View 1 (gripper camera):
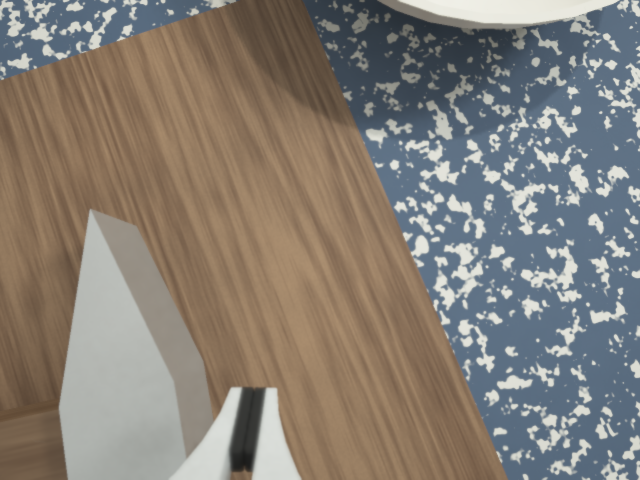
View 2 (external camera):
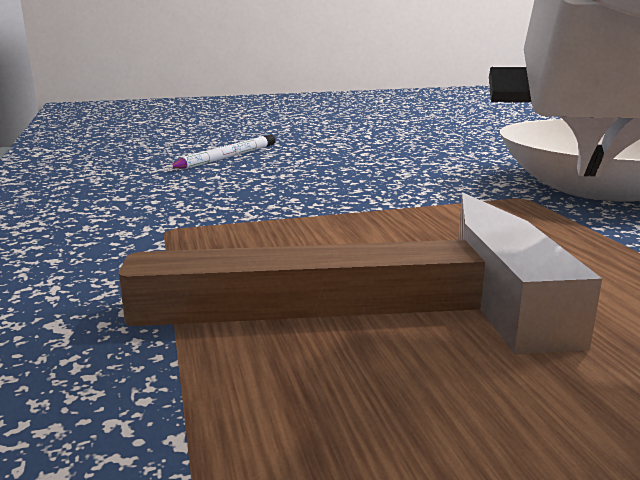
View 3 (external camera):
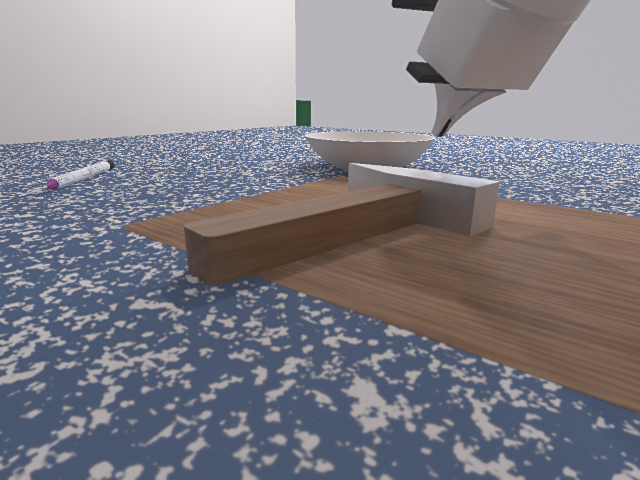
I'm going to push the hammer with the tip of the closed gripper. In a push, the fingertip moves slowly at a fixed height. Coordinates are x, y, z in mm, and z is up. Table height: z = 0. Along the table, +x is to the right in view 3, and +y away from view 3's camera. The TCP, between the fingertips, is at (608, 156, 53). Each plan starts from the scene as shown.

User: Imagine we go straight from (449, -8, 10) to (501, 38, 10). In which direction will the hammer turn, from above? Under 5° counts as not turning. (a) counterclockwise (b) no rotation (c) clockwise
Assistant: b

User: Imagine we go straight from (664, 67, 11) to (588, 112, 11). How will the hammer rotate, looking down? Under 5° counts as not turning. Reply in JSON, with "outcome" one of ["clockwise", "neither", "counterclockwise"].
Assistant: {"outcome": "neither"}

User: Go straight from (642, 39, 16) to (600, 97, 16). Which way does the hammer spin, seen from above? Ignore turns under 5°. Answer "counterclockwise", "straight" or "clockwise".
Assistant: straight
